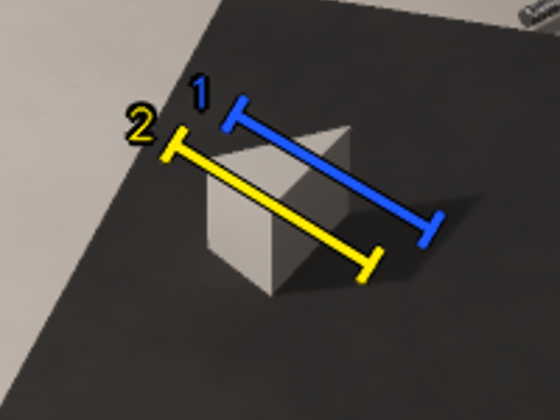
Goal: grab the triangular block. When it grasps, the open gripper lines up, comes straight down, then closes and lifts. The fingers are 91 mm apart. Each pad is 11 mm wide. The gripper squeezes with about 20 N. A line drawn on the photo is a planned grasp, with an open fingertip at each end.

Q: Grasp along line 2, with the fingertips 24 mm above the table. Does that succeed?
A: Yes
